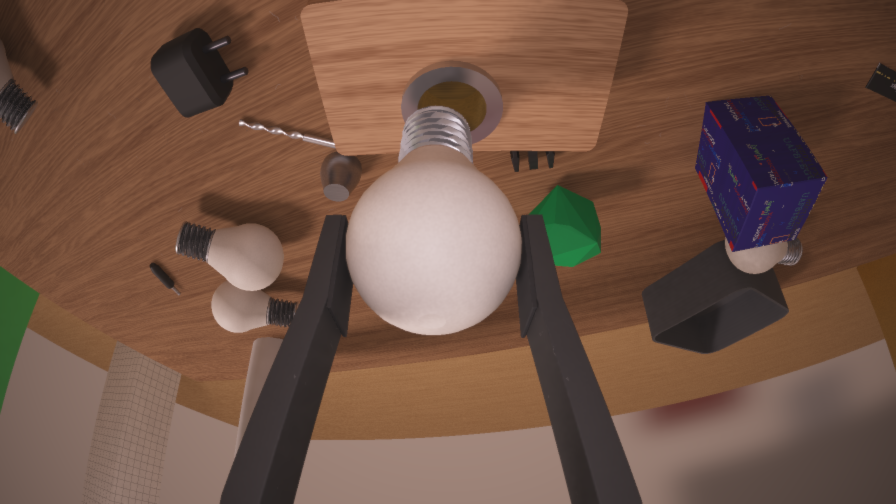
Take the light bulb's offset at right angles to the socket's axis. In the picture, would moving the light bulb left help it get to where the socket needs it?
No

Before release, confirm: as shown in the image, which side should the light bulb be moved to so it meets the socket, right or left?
Right

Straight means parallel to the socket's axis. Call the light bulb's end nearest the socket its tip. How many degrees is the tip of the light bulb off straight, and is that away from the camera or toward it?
5°, away from the camera

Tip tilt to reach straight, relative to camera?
5° toward the camera.

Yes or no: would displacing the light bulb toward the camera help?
Yes

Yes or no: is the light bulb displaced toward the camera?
No
